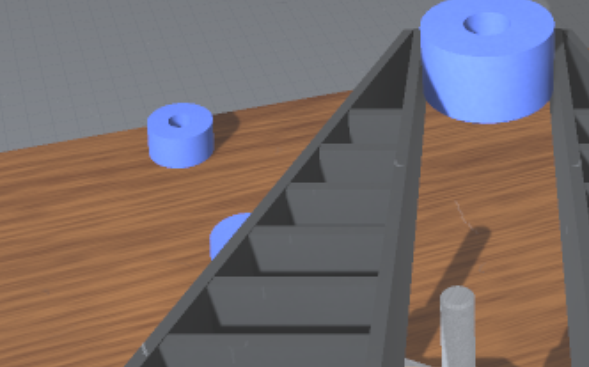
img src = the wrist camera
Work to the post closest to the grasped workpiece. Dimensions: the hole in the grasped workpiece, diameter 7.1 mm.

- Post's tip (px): (457, 295)
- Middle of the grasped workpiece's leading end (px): (488, 88)
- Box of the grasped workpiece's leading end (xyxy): [423, 56, 553, 124]
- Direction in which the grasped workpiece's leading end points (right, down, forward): [0.01, 0.89, 0.46]
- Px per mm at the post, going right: 5.8
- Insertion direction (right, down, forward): [0.00, 0.89, 0.45]
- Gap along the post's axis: 4.4 cm
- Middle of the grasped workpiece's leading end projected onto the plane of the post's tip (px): (488, 313)
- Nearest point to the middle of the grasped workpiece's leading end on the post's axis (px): (453, 73)
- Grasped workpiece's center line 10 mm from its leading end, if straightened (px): (488, 30)
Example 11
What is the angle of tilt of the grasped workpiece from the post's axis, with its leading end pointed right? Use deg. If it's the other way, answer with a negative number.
+1
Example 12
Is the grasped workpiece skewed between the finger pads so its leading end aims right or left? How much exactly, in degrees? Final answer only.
1° right
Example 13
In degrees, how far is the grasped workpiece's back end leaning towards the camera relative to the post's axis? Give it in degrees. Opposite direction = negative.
+1
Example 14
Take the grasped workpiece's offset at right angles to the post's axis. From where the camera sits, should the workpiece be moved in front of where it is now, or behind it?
behind
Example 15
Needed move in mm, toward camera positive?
-5 mm
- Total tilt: 1°
